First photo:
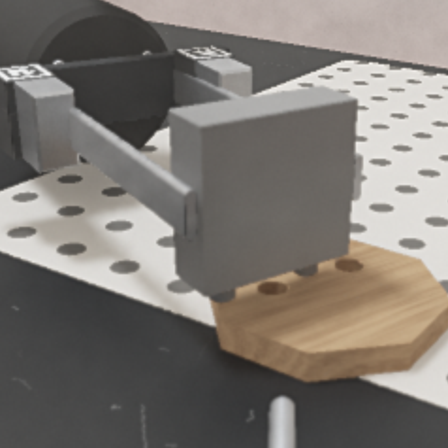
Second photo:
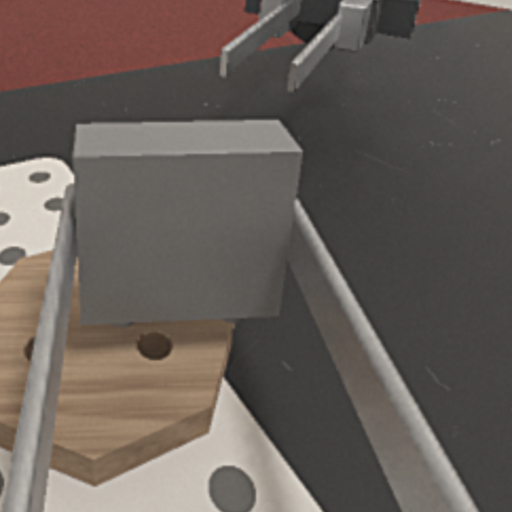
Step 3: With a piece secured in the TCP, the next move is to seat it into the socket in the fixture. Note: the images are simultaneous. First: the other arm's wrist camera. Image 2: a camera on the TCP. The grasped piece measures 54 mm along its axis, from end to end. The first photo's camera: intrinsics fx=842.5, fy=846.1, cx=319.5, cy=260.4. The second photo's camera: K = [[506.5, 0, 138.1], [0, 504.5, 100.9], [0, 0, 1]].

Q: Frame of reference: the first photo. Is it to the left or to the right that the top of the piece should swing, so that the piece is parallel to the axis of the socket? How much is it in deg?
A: 0°
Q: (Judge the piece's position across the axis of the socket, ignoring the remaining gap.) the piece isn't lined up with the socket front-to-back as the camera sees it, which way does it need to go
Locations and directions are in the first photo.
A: back, away from the camera
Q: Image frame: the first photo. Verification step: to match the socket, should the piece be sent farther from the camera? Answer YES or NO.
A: YES
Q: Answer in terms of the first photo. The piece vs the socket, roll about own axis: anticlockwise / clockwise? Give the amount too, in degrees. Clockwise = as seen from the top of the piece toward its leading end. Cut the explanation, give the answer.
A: anticlockwise, 1°
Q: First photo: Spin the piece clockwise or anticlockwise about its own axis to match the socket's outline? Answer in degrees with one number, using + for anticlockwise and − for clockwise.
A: -1
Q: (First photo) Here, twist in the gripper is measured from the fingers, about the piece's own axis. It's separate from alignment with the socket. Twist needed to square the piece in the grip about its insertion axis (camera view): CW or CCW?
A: CW
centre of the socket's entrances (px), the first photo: [311, 275]
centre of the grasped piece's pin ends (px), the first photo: [264, 283]
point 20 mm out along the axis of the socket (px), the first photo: [314, 216]
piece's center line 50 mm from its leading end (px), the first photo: [266, 118]
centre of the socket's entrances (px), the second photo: [98, 346]
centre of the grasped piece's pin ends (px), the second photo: [175, 315]
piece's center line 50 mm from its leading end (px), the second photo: [183, 151]
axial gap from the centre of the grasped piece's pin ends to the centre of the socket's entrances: 5.1 mm
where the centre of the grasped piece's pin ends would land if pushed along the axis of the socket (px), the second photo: [175, 329]
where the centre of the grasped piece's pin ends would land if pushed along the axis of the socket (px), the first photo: [264, 298]
